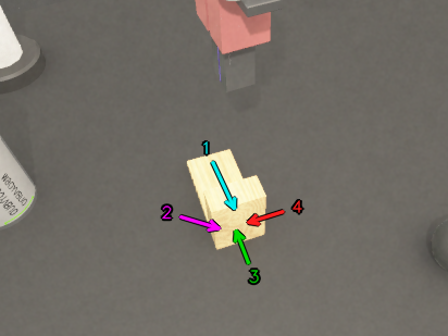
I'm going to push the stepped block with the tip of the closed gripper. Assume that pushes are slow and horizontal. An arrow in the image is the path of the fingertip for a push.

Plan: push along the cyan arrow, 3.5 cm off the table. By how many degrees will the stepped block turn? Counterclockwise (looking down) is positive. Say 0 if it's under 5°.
0

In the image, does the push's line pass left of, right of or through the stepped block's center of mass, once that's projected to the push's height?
Through it

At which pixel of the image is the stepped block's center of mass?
[229, 203]

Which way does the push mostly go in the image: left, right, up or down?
down
